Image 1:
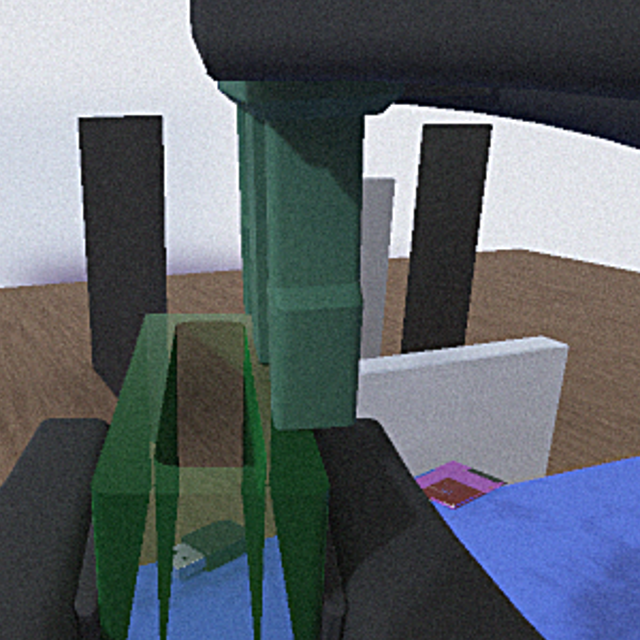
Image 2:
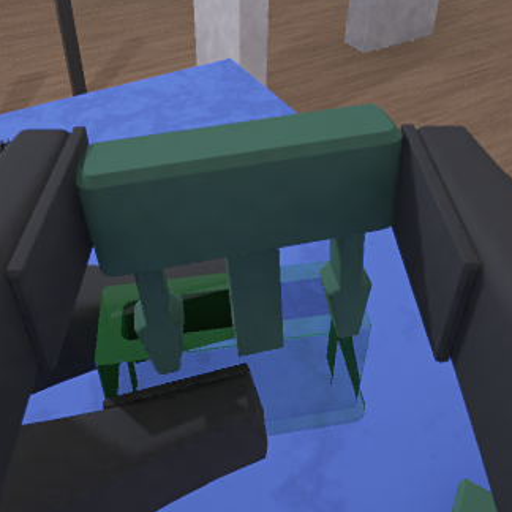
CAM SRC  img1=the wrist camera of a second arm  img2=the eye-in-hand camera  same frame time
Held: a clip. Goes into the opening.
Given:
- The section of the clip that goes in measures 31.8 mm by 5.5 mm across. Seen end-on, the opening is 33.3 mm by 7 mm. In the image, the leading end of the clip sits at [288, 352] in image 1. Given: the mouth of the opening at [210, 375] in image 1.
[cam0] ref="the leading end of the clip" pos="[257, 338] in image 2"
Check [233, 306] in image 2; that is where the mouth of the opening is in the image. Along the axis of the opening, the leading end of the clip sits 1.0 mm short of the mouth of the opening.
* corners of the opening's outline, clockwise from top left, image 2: [122, 301], [332, 276], [345, 312], [120, 341]
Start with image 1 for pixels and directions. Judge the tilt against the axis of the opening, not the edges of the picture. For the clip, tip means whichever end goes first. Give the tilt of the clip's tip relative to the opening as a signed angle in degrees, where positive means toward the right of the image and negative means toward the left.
+3°
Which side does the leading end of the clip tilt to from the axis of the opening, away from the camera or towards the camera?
away
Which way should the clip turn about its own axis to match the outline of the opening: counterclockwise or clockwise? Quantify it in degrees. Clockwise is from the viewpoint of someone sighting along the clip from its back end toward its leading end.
clockwise, 2°
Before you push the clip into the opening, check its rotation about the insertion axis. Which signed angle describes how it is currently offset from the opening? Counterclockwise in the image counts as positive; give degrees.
+2°
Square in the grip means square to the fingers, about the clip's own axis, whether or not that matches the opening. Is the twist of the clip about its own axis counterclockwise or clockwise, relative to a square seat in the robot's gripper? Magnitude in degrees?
counterclockwise, 9°
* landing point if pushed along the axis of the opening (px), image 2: [257, 342]
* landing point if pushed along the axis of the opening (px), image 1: [288, 364]
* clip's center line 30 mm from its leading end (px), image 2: [243, 165]
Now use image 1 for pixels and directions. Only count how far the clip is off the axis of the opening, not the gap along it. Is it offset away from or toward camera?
Away
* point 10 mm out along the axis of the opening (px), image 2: [231, 261]
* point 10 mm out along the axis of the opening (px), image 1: [210, 251]
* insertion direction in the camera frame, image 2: [-0.01, 0.84, 0.54]
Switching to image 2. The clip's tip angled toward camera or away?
toward
